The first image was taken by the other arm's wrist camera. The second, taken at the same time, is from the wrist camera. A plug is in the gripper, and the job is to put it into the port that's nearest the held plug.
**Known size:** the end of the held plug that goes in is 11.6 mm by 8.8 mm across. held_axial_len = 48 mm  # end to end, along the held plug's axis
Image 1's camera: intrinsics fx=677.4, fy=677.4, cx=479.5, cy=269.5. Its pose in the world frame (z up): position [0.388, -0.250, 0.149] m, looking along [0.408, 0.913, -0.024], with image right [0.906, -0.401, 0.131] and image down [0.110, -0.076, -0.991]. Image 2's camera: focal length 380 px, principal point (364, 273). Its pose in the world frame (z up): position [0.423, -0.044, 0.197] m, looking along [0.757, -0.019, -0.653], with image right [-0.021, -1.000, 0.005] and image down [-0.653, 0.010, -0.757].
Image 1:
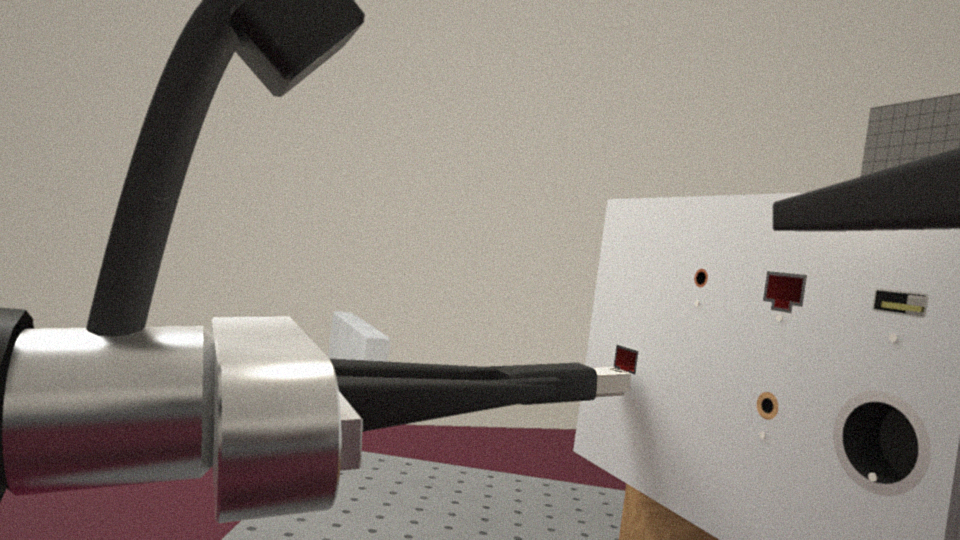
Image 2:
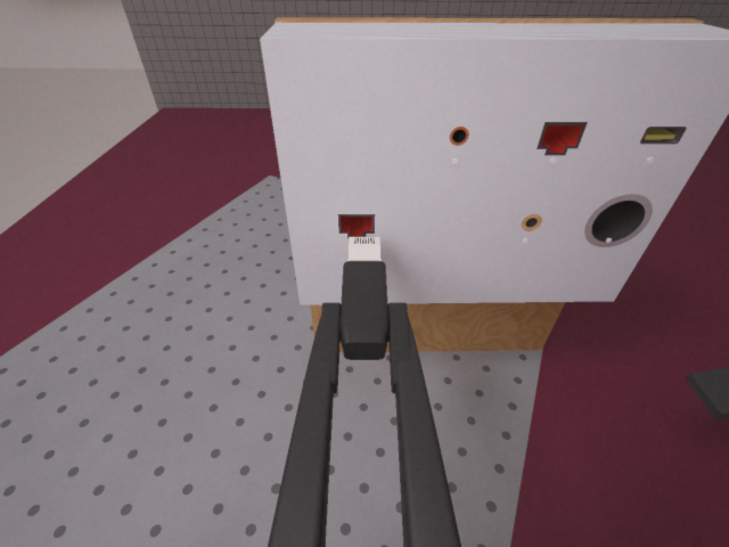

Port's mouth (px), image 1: (625, 359)
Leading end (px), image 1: (621, 379)
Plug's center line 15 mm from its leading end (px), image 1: (586, 381)
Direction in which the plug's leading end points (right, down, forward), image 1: [0.92, 0.01, 0.38]
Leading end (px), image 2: (364, 243)
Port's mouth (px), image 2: (356, 224)
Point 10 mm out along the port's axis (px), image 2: (356, 239)
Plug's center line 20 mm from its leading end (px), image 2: (364, 281)
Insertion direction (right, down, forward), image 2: [-0.02, -0.65, 0.76]
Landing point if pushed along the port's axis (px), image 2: (364, 238)
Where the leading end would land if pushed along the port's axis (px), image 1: (627, 379)

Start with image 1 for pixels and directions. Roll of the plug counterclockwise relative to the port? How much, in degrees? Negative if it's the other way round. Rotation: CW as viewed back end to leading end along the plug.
0

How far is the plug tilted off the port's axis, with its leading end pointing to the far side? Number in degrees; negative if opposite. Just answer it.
-2

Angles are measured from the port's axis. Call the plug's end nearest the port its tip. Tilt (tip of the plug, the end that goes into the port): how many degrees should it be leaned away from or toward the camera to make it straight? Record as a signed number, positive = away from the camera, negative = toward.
2°

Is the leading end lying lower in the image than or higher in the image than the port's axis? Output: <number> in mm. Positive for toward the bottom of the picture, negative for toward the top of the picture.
7.3

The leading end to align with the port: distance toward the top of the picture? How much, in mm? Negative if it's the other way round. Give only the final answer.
7.3

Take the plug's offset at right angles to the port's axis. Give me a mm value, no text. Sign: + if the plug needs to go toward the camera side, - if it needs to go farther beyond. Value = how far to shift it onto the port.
-1.7

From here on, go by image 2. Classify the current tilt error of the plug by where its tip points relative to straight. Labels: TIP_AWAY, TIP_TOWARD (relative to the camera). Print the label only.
TIP_TOWARD

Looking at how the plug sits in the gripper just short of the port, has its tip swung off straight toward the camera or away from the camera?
Its tip has swung 6° toward the camera.

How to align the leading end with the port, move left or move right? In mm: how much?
2.8 mm left

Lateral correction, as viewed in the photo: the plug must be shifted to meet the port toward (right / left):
Left
